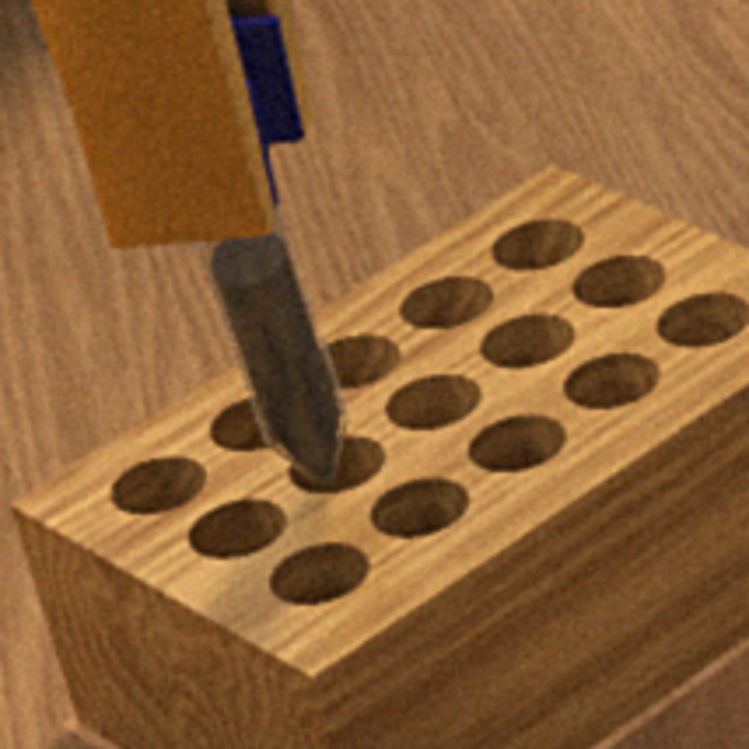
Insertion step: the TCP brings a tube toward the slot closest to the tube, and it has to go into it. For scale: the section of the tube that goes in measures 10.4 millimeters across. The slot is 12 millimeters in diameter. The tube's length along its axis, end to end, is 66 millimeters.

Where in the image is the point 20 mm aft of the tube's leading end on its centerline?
[283, 360]
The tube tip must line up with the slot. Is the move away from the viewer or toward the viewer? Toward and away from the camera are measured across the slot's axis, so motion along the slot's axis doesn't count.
Away
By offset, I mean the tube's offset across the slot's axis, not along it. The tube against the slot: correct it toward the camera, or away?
away
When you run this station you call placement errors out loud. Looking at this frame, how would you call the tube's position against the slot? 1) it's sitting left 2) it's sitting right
1
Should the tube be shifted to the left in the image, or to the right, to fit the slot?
It should be shifted to the right.
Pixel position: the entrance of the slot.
[336, 464]
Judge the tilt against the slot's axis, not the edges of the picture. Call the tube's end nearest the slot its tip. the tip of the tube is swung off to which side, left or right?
right
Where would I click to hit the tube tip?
[324, 477]
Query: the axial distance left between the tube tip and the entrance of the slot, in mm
0.4 mm
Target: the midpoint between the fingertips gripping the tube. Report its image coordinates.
[213, 180]
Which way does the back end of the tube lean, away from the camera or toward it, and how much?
Toward the camera, 11 degrees.
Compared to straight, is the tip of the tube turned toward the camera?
No
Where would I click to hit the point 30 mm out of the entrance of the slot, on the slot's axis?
[282, 253]
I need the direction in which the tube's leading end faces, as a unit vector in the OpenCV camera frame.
[0.17, 0.63, 0.76]
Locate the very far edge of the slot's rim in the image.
[329, 438]
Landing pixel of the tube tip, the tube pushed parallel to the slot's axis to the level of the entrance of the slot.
[325, 480]
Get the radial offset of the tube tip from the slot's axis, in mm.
3.2 mm
